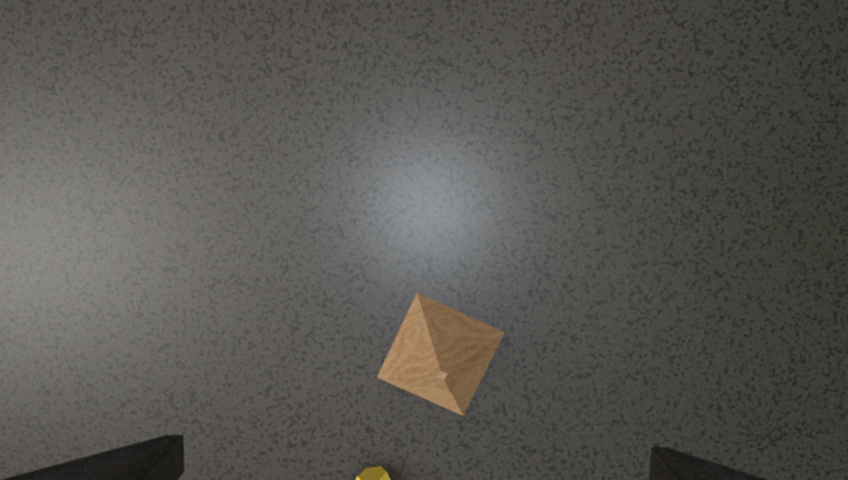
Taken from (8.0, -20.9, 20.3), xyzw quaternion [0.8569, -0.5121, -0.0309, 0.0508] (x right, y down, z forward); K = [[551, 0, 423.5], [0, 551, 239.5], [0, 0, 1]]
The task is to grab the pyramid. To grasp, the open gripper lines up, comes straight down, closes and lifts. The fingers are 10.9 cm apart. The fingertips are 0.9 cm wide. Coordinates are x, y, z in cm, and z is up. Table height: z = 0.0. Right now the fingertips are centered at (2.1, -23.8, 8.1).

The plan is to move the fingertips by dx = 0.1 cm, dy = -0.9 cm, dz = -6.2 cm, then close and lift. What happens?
It slips out of the fingers as they lift.
